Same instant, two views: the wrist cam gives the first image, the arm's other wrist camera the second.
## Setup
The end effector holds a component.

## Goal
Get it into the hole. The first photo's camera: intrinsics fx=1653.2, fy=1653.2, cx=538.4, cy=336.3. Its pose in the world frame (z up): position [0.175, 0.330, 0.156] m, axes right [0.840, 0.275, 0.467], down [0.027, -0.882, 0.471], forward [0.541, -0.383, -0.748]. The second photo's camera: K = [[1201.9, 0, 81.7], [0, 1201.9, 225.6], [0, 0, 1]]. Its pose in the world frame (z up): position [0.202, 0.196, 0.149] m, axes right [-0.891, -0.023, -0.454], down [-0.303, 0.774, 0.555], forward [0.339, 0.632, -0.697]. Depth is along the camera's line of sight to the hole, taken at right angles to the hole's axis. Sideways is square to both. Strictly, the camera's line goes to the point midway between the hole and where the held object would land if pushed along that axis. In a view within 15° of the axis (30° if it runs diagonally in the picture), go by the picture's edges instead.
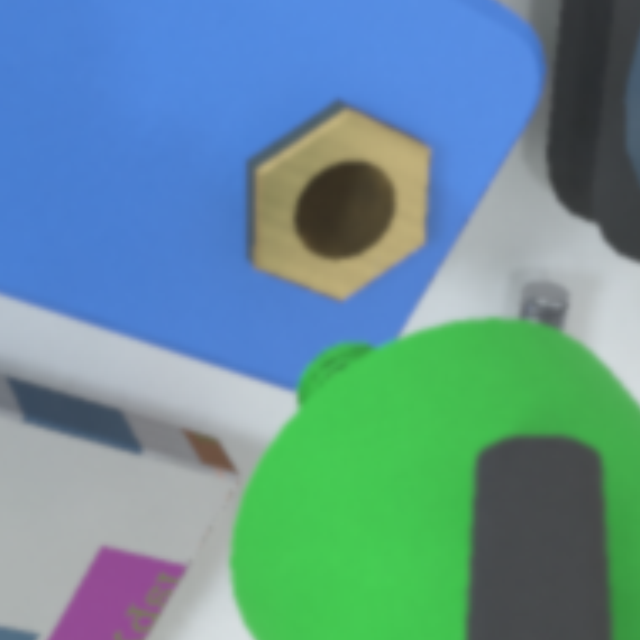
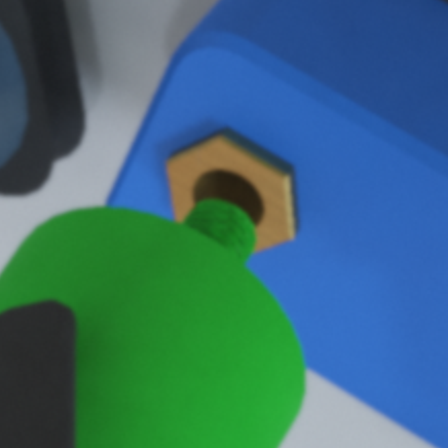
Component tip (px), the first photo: (343, 384)
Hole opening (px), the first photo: (345, 210)
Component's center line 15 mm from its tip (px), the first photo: (424, 489)
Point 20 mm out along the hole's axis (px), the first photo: (449, 323)
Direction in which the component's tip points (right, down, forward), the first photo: [-0.46, -0.46, 0.76]
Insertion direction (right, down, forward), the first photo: [-0.47, -0.47, 0.75]
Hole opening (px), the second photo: (227, 201)
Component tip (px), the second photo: (222, 229)
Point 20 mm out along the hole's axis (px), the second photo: (157, 304)
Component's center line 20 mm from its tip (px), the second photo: (141, 353)
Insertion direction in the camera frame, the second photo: [0.45, -0.56, 0.70]
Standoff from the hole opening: 15 mm
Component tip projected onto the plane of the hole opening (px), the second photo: (271, 155)
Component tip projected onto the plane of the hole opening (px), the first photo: (275, 296)
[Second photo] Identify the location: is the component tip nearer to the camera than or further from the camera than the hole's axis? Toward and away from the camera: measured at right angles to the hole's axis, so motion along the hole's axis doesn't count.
Nearer
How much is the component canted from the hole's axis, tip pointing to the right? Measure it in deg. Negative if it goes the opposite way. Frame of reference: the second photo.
-0.5
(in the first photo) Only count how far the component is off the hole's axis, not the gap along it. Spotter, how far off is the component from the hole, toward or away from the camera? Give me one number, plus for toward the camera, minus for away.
-2 mm
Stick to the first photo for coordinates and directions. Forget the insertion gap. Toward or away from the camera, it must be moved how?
Toward the camera
